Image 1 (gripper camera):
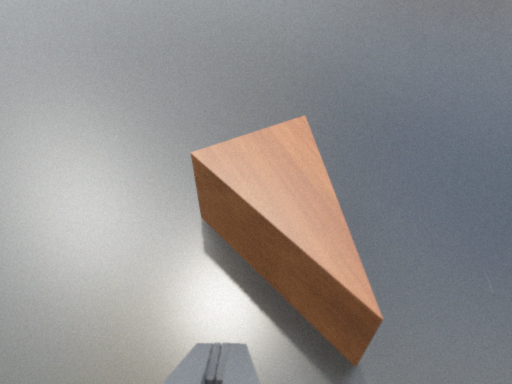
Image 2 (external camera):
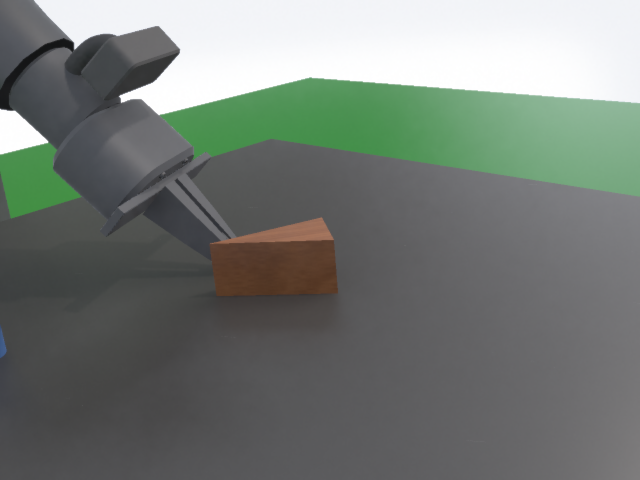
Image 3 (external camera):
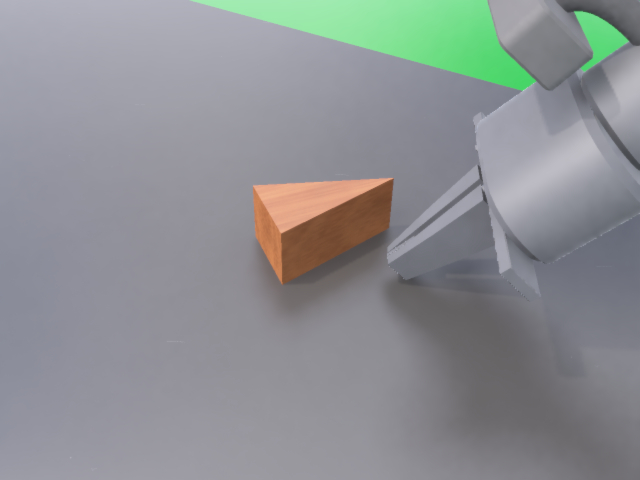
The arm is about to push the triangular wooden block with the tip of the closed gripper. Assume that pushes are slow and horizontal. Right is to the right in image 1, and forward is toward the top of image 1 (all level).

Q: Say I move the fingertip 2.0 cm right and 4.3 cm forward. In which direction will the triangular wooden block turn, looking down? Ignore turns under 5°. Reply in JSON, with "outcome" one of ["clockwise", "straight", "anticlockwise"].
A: {"outcome": "anticlockwise"}

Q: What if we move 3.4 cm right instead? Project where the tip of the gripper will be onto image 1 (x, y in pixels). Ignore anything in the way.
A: [338, 366]
